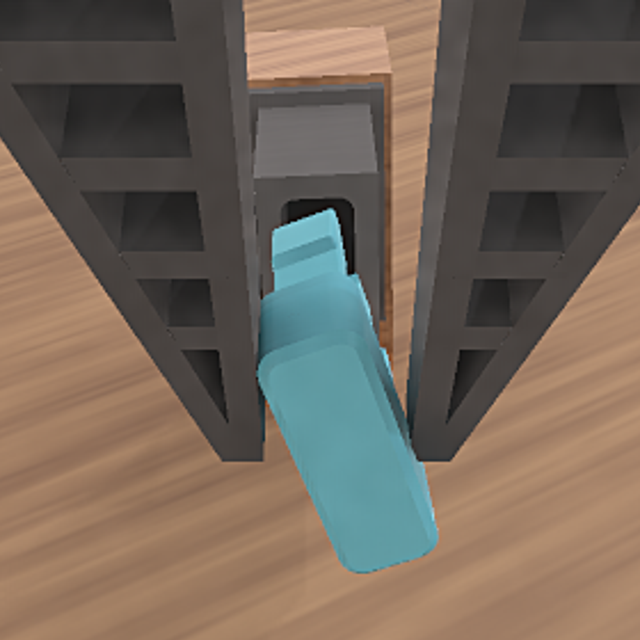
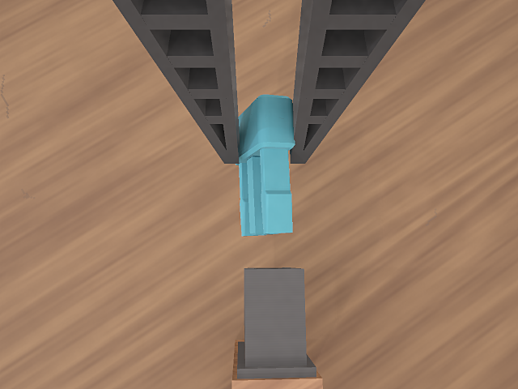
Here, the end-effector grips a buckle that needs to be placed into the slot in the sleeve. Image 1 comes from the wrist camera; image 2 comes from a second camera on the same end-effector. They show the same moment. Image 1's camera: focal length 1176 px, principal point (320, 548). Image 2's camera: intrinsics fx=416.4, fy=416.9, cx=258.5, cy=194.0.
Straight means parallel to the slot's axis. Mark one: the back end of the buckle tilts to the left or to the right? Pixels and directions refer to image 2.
left

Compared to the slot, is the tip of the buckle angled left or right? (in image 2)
Right.

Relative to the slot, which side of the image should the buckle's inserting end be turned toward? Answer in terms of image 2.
Left

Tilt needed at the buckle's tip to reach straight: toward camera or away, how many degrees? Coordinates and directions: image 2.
Toward, 3°

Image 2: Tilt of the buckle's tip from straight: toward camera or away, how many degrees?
Away, 3°

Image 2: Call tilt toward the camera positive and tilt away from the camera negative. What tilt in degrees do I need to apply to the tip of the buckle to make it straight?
+3°

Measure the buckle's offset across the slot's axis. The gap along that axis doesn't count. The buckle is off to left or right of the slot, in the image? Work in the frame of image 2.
Left

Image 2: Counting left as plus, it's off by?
1 mm

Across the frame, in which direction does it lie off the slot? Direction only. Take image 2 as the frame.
left

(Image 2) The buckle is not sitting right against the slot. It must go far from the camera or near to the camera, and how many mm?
Far from the camera, by 4 mm.

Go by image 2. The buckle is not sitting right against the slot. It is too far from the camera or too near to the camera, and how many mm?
Too near to the camera, by 4 mm.
